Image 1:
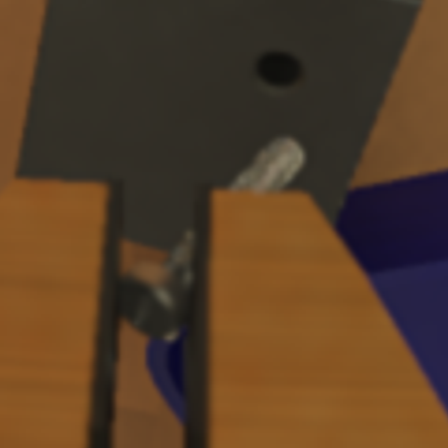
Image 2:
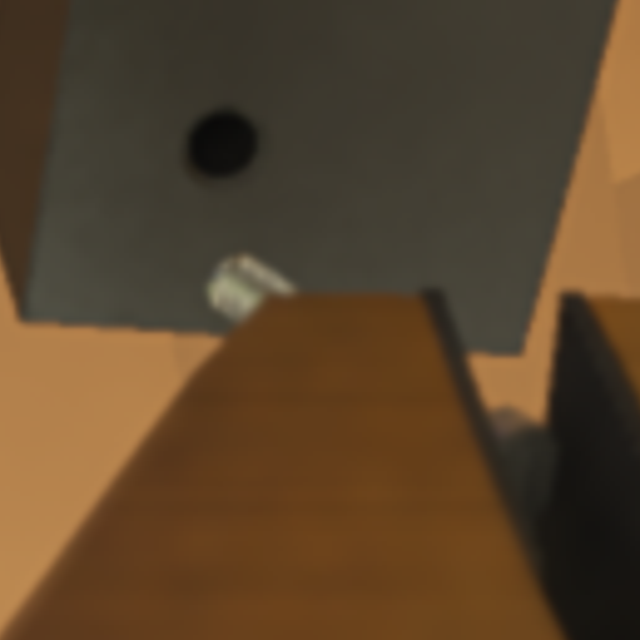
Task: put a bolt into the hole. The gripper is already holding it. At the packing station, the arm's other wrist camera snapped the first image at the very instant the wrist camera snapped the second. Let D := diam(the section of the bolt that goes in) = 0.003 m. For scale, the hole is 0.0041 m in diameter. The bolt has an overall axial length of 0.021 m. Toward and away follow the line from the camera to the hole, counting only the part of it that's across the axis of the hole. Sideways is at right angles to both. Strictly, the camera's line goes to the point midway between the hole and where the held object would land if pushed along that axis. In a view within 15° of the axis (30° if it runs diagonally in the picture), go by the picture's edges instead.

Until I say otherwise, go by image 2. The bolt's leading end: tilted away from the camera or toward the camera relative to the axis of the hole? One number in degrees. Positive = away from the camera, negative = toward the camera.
-12
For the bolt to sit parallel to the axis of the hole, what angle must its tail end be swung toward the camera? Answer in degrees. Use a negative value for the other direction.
+12
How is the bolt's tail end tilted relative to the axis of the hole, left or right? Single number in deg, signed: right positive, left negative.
+17
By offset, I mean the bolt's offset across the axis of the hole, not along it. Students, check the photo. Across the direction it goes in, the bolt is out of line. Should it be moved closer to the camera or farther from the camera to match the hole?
Closer
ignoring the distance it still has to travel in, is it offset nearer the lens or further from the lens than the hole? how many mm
further from the lens, 0.6 mm
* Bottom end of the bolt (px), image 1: (288, 151)
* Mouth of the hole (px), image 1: (277, 73)
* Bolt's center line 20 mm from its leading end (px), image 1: (154, 300)
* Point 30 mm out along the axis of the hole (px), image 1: (218, 327)
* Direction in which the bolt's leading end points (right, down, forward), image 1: [0.51, -0.46, 0.73]
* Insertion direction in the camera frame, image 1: [0.17, -0.58, 0.80]
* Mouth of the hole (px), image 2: (225, 148)
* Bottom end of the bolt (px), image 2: (232, 281)
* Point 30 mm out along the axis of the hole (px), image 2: (392, 416)
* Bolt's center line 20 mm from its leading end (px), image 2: (496, 472)
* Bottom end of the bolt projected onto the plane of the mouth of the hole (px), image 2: (181, 186)
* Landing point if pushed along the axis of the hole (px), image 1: (307, 59)
